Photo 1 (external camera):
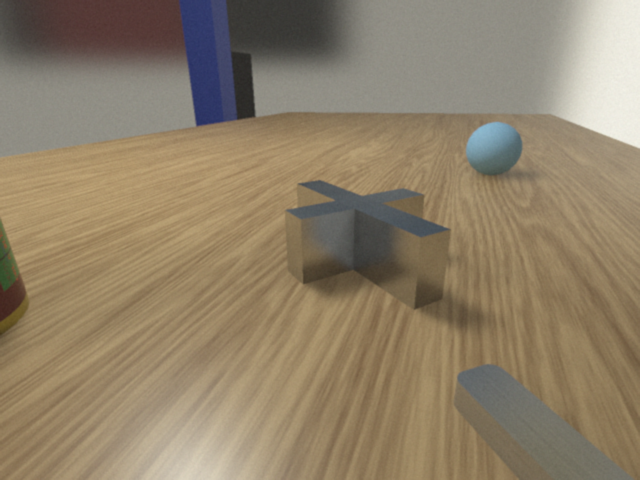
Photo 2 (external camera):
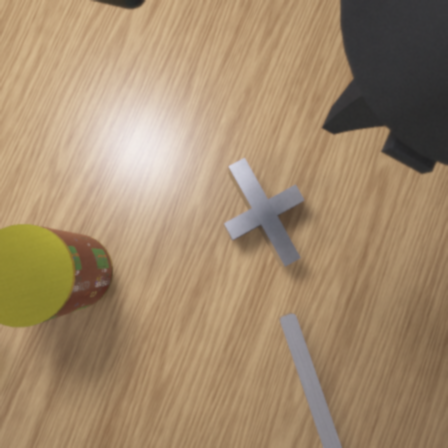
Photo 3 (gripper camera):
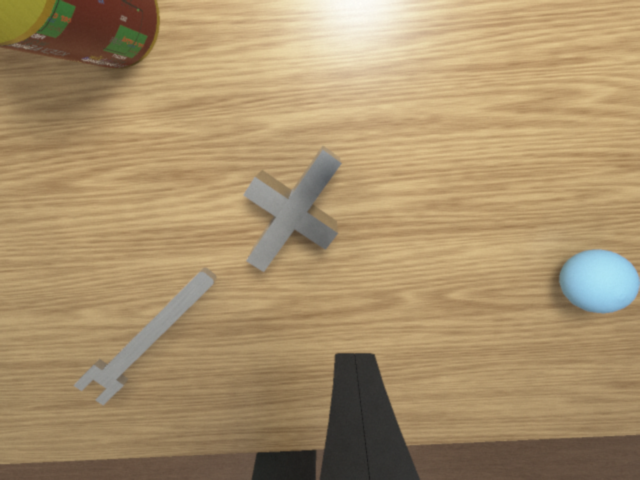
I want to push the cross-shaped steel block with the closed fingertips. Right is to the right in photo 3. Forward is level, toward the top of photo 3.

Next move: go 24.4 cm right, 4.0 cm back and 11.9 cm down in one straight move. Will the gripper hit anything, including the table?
No
